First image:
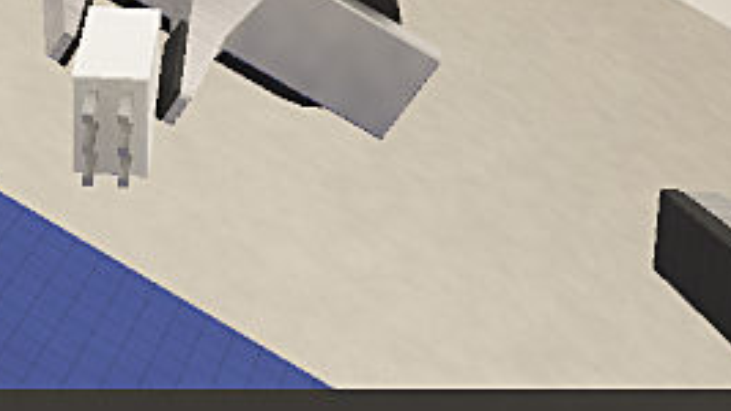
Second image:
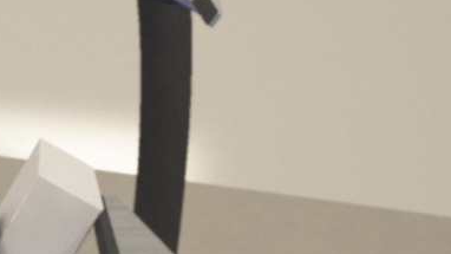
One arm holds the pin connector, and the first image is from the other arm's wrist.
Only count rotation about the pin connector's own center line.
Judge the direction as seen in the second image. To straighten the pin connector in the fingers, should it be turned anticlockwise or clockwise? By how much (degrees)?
Anticlockwise, 30°
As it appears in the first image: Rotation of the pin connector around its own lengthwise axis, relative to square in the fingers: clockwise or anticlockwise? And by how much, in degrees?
Anticlockwise, 30°
